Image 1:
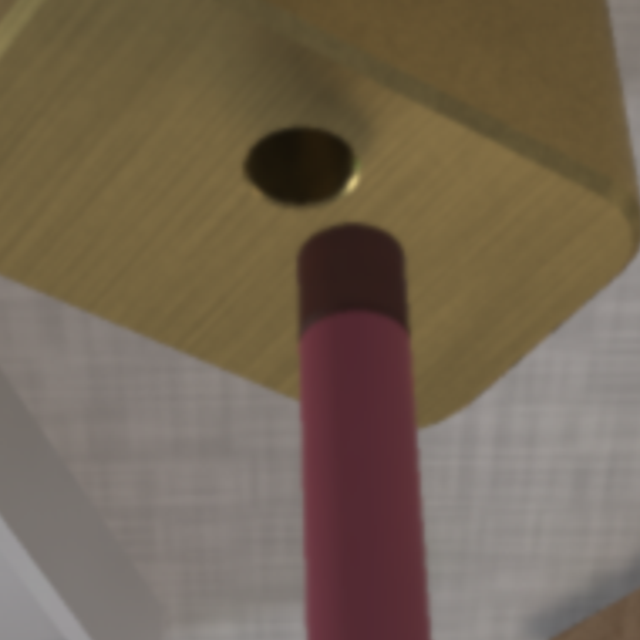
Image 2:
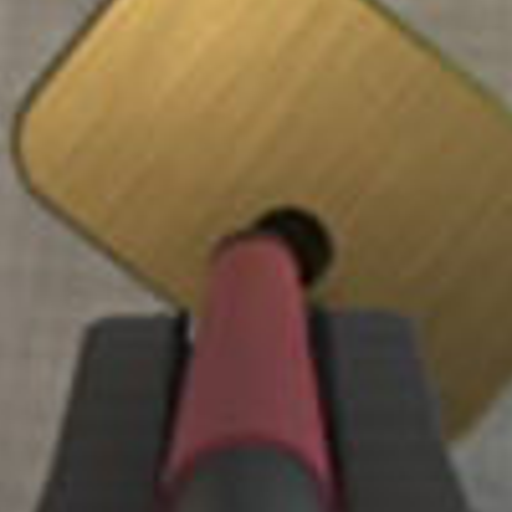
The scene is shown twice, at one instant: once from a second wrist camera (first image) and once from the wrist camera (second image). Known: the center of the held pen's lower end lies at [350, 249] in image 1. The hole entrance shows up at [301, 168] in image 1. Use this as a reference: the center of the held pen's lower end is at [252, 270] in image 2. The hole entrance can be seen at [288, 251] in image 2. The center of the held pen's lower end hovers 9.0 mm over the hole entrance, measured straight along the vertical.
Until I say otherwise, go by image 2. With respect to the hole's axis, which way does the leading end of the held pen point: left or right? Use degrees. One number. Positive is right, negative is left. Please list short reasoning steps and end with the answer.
Leading end at [252, 270]
50 mm back along its center line: [249, 380]
If it were straight, that would be at [254, 393]
The difference has a component of 4.0 px left
At about 16.0 px/mm, that's 4.0 / 16.0 = 0.2 mm
Its back end leans asin(0.2 / 50) = 0° that way
So: 0
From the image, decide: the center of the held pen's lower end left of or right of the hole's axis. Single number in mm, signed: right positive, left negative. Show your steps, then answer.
Leading end at [252, 270], hole at [288, 251]
Gap along the axis ≈ 9.0 mm
Pushed straight in, it lands at [252, 255]
Its miss has a component of 36.5 px left
Scale that way ≈ 10.42 px/mm
Offset = 36.5 / 10.42 = 3.5 mm
So: -3.5
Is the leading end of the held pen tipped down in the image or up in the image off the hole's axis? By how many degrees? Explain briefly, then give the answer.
Leading end at [252, 270]
50 mm back along its center line: [249, 380]
If it were straight, that would be at [254, 393]
The difference has a component of 12.9 px up in the image
At about 15.72 px/mm, that's 12.9 / 15.72 = 0.8 mm
Its back end leans asin(0.8 / 50) = 1° that way, so its leading end points down in the image
So: 1° down
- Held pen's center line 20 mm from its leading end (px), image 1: [360, 472]
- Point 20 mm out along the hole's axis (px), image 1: [305, 371]
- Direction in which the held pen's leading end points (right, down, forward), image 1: [-0.03, -0.73, 0.69]
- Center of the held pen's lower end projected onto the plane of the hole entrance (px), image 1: [346, 162]
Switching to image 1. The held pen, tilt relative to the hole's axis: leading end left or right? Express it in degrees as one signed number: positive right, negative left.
0
